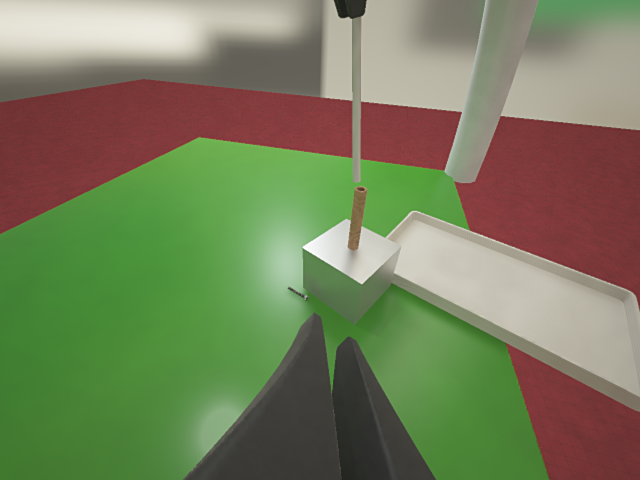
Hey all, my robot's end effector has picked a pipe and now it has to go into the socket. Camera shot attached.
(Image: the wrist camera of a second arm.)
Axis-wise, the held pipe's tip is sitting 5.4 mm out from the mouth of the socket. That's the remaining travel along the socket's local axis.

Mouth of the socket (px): [361, 188]
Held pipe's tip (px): [356, 181]
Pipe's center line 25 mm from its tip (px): [356, 148]
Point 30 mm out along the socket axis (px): [366, 152]
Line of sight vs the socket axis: 63.4 degrees
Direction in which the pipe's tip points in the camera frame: [0.05, 0.89, 0.45]
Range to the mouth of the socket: 22.2 cm
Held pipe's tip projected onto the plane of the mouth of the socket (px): [355, 187]

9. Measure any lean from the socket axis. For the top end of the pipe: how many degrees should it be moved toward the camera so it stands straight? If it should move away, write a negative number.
+11.0°

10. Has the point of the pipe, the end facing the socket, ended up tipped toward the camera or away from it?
Toward the camera
